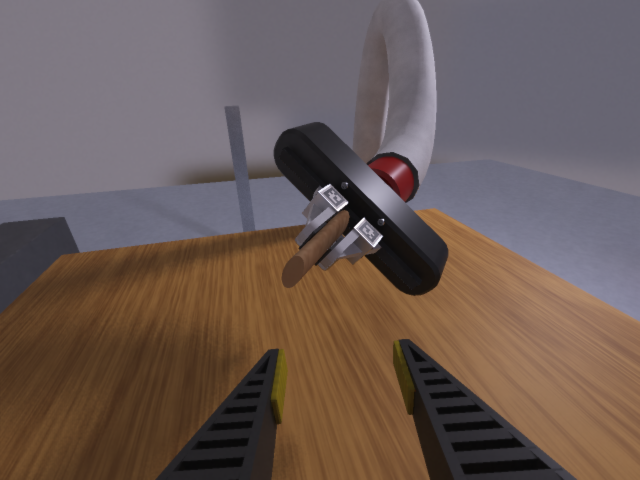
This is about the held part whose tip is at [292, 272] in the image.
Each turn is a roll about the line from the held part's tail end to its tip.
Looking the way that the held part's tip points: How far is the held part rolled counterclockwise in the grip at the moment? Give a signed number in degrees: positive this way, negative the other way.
-9
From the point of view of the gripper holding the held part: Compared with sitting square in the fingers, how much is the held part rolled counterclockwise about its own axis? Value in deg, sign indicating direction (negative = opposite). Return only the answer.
-9
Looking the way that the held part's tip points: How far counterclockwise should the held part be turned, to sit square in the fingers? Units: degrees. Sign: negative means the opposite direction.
9
